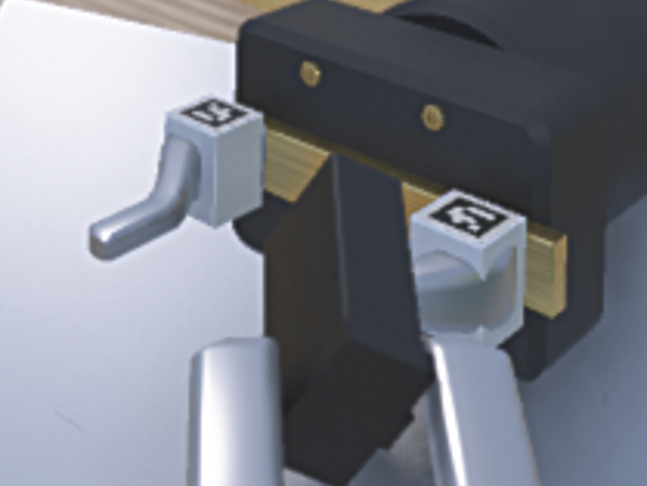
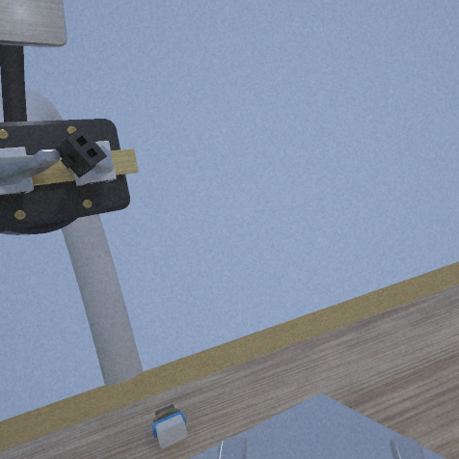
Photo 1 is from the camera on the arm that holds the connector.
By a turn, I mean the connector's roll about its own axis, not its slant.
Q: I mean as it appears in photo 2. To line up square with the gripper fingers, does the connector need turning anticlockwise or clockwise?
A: Clockwise

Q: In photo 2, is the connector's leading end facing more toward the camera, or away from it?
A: Toward
